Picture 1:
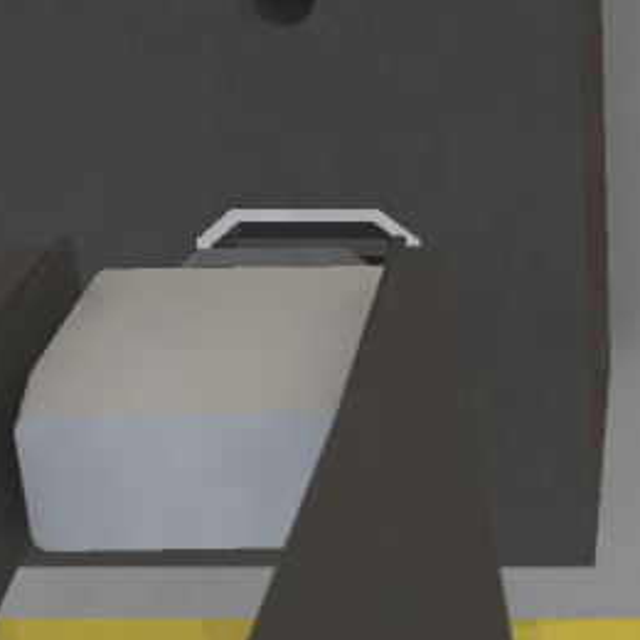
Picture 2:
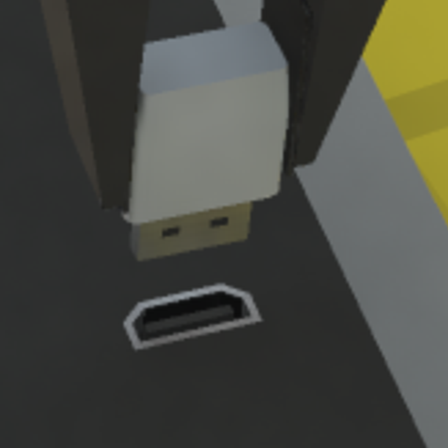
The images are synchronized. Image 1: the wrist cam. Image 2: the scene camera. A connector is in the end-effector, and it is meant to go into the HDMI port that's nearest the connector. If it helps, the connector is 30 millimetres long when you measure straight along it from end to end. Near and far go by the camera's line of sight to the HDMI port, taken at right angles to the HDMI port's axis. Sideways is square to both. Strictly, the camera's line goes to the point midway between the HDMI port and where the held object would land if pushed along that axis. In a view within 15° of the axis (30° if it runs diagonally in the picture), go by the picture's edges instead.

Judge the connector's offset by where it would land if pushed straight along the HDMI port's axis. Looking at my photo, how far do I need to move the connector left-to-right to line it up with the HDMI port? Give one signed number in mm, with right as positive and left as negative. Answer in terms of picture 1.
+1.4 mm

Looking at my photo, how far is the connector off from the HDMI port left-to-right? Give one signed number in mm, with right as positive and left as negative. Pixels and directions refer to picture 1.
-1.4 mm

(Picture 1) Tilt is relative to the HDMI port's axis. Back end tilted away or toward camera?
toward

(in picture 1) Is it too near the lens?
Yes
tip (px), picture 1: [275, 277]
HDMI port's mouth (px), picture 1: [309, 251]
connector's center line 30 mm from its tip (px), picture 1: [186, 482]
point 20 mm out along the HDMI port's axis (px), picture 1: [256, 381]
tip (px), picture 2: [186, 238]
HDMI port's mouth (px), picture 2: [189, 314]
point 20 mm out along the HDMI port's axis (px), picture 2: [200, 209]
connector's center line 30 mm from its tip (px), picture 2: [205, 58]
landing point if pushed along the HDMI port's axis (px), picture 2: [180, 295]
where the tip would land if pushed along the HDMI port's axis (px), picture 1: [303, 213]
